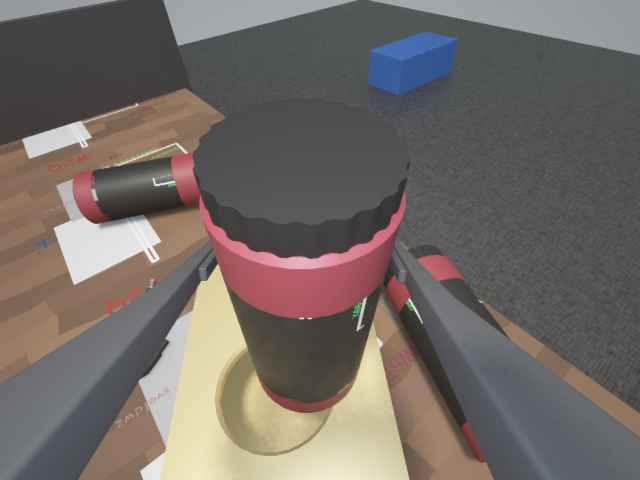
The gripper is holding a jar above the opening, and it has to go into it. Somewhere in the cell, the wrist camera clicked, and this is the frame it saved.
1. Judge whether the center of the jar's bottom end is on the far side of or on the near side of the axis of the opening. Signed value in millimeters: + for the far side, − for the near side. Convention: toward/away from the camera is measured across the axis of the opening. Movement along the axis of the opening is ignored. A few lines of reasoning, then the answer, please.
Leading end at (307, 358), opening at (275, 385)
Gap along the axis ≈ 3.1 mm
Pushed straight in, it lands at (308, 360)
Its miss has a component of 13.8 px to the far side
Scale that way ≈ 1.63 px/mm
Offset = 13.8 / 1.63 = 8.5 mm
Answer: 8.5
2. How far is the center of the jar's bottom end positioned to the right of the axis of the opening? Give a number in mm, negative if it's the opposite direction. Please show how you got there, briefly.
Leading end at (307, 358), opening at (275, 385)
Gap along the axis ≈ 3.1 mm
Pushed straight in, it lands at (308, 360)
Its miss has a component of 37.6 px right
Scale that way ≈ 1.7 px/mm
Offset = 37.6 / 1.7 = 22.1 mm
Answer: 22.1
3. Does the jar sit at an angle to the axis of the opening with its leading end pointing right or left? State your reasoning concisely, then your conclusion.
Leading end at (307, 358)
50 mm back along its center line: (306, 318)
If it were straight, that would be at (300, 314)
The difference has a component of 4.8 px right
At about 2.02 px/mm, that's 4.8 / 2.02 = 2.4 mm
Its upper end leans asin(2.4 / 50) = 3° that way, so its leading end points left
Answer: left
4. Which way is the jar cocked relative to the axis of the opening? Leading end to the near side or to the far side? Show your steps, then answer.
If it were straight, the jar would be seen about 24° from end-on
It's seen about 22° from end-on
Its upper end leans 24 - 22 = 2° to the near side, so its leading end points to the far side
Answer: far side
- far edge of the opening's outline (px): (265, 335)
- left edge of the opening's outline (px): (218, 404)
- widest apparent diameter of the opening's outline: 122 px
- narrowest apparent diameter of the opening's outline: 109 px
